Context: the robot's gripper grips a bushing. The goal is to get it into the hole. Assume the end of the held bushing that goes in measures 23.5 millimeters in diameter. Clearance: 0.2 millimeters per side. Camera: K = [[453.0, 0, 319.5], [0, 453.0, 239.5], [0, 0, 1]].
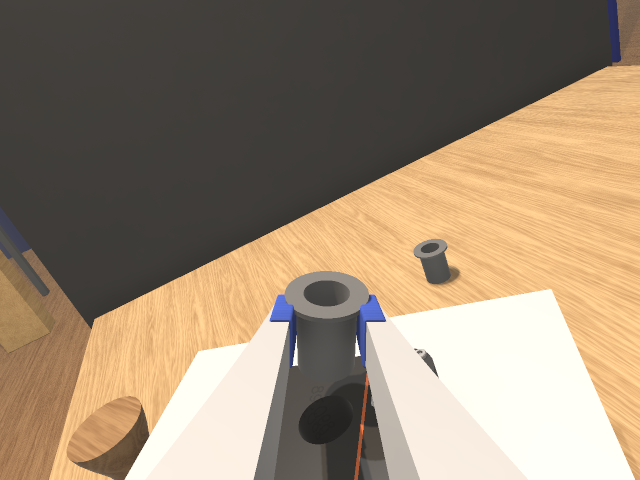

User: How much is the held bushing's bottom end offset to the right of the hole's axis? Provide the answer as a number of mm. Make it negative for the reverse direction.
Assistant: 10.5

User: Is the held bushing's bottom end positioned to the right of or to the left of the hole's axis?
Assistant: Right

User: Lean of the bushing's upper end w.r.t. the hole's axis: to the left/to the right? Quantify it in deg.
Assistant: Right, 19°

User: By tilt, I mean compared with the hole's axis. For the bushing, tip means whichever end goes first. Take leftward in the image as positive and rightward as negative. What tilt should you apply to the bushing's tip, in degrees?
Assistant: -19°

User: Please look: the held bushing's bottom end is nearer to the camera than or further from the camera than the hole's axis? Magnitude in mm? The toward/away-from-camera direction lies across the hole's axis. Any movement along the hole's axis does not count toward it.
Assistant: Further, 7.7 mm

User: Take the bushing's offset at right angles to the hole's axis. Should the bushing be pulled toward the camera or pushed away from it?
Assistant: pulled

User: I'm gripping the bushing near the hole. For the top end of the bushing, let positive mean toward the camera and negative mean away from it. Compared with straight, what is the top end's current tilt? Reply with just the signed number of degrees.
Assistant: 8

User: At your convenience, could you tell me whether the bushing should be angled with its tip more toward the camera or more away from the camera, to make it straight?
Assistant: Toward

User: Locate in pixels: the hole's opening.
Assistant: (325, 418)

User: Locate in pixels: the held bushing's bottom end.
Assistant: (326, 361)

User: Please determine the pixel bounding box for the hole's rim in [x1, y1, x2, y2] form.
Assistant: [298, 395, 353, 444]

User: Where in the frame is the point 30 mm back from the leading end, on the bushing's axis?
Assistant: (326, 301)

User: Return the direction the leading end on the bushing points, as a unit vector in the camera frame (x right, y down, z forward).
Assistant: [0.00, 0.89, 0.46]

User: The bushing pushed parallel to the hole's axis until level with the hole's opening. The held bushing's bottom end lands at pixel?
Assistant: (341, 394)

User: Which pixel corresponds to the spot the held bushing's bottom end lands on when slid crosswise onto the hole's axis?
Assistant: (308, 385)

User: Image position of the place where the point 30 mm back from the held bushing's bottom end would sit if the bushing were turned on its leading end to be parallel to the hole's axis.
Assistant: (299, 304)

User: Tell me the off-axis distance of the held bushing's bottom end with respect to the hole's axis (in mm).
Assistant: 13.0 mm
